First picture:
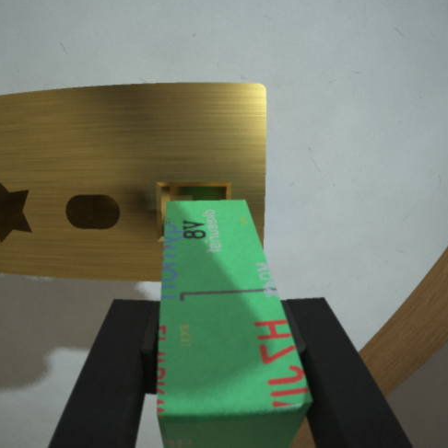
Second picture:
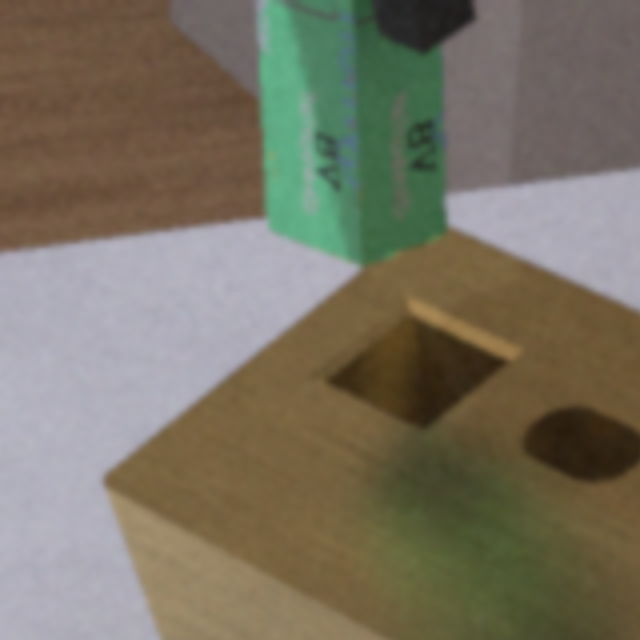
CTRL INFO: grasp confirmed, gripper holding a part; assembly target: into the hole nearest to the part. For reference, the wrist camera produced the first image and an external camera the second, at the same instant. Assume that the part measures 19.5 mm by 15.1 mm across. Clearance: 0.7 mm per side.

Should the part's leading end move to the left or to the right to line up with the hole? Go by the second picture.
Right
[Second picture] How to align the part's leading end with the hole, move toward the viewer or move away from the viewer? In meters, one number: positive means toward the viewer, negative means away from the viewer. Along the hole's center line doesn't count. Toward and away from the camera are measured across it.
0.0026
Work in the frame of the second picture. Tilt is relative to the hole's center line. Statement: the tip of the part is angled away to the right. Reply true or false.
false
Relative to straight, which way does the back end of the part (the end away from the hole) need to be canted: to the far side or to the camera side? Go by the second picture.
Camera side
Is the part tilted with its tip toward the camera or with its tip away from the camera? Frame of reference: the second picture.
It's tilted 14° with its tip toward the camera.
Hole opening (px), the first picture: (193, 212)
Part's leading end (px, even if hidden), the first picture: (205, 224)
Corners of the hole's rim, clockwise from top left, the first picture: (160, 186), (226, 186), (226, 237), (161, 237)
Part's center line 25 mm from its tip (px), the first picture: (213, 290)
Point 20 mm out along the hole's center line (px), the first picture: (191, 226)
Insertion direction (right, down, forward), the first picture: [0.00, -0.15, 0.99]
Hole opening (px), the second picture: (415, 363)
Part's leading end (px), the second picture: (357, 237)
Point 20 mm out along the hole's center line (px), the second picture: (381, 250)
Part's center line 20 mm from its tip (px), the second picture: (352, 95)
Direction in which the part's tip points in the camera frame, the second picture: [0.10, 0.84, 0.53]
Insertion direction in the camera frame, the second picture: [0.32, 0.65, 0.69]
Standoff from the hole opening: 0.0214 m
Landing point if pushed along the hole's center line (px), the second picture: (393, 358)
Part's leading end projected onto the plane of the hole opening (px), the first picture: (205, 209)
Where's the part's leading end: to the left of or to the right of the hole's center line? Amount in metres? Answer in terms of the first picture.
0.0036 m right
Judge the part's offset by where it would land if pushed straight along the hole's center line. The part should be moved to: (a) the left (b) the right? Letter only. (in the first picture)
a
